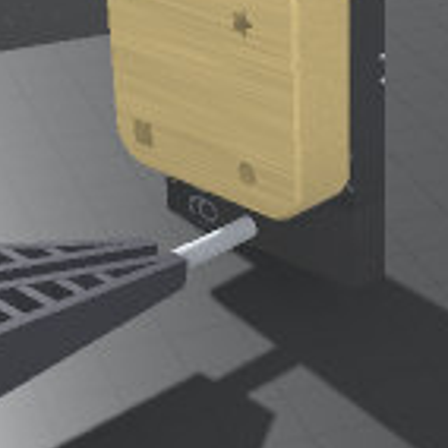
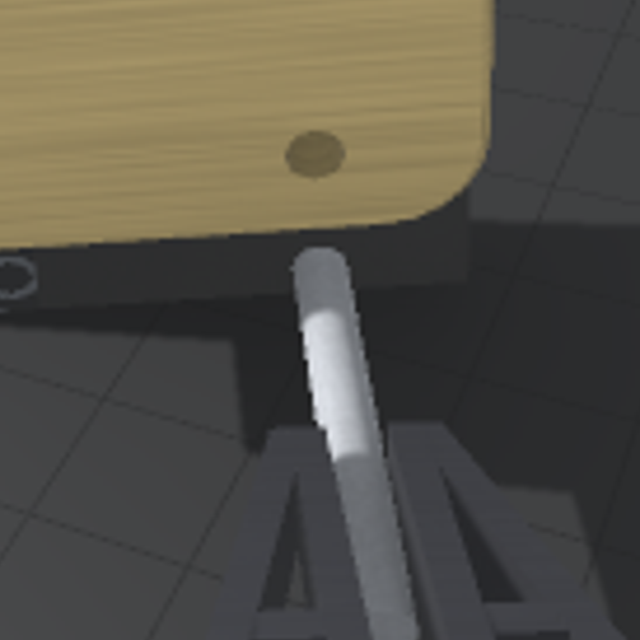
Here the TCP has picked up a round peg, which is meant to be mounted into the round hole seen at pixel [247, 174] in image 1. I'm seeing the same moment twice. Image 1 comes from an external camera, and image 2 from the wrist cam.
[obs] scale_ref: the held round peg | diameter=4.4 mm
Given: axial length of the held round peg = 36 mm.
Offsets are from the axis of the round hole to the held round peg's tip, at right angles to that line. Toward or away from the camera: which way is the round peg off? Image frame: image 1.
Away from the camera

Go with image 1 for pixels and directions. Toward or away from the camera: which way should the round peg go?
Toward the camera

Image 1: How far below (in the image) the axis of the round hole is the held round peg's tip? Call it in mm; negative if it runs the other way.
+9

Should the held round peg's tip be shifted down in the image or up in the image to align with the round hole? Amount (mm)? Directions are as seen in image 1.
9 mm up

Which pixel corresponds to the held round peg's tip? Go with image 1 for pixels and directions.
[248, 226]

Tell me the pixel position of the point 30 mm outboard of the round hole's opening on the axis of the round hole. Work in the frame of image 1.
[132, 228]

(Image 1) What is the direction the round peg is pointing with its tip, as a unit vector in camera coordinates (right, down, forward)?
[0.74, -0.39, 0.55]

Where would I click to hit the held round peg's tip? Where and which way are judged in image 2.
[319, 267]

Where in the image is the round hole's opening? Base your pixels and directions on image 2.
[315, 155]

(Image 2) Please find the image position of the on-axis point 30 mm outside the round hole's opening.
[367, 432]

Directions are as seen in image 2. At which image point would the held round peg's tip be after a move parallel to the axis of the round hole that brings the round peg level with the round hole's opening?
[319, 266]

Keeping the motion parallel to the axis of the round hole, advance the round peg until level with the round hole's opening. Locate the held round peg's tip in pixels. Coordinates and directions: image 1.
[249, 226]
